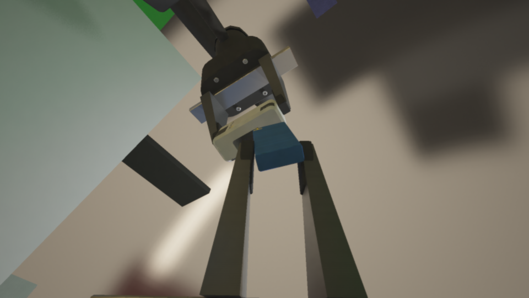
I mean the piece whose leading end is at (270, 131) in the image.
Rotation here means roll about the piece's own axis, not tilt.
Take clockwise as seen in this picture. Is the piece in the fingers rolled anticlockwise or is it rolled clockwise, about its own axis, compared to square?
Anticlockwise
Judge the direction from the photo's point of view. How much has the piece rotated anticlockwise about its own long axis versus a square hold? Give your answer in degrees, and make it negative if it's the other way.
13.7
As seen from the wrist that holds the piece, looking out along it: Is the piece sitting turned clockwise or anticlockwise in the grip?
Anticlockwise
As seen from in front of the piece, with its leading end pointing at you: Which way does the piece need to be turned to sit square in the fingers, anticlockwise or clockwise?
Anticlockwise
